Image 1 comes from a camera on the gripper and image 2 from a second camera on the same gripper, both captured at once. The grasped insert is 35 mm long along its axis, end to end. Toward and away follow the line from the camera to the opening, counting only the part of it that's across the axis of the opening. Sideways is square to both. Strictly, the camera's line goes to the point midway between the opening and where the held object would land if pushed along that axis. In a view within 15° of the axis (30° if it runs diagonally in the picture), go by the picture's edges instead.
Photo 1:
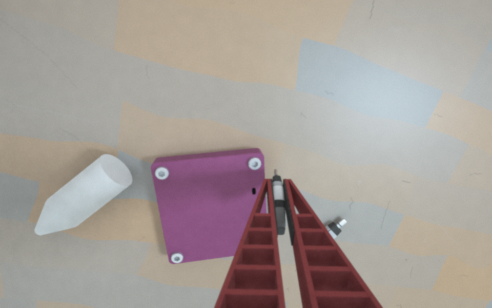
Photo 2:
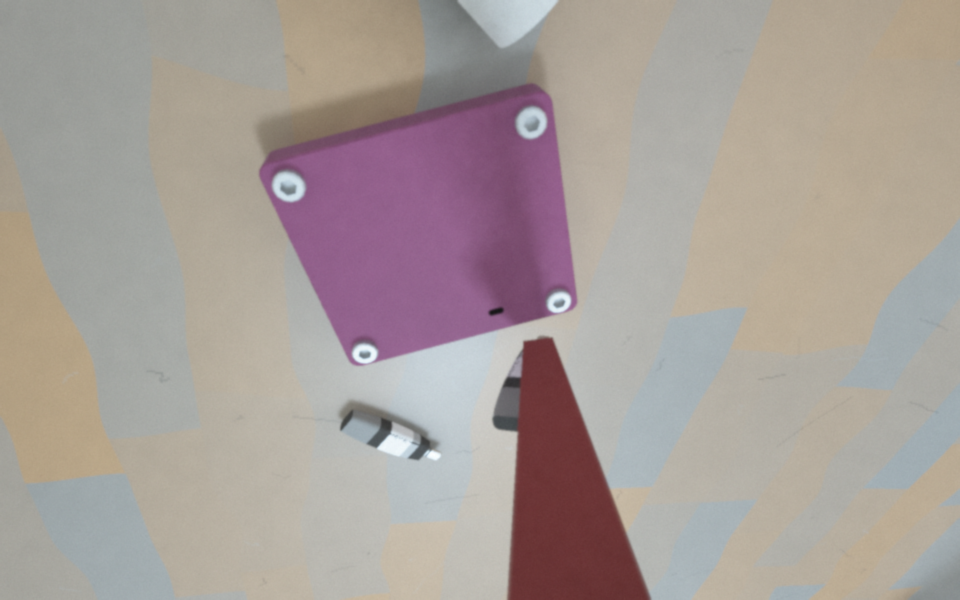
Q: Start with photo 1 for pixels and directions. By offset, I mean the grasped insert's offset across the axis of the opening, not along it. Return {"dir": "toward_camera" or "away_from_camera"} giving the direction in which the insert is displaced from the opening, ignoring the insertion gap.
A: {"dir": "toward_camera"}
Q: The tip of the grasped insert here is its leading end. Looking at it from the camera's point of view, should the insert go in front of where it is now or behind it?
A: behind
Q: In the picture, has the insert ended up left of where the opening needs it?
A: No
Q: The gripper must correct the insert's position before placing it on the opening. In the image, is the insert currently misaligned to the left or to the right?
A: To the right
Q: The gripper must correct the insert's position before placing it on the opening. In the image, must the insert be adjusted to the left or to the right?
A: To the left
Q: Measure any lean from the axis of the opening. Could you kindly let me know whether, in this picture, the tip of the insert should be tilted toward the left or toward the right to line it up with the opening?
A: The tip should be tilted toward the left.
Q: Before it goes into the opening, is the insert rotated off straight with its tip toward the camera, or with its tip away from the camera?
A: It's rotated with its tip toward the camera.
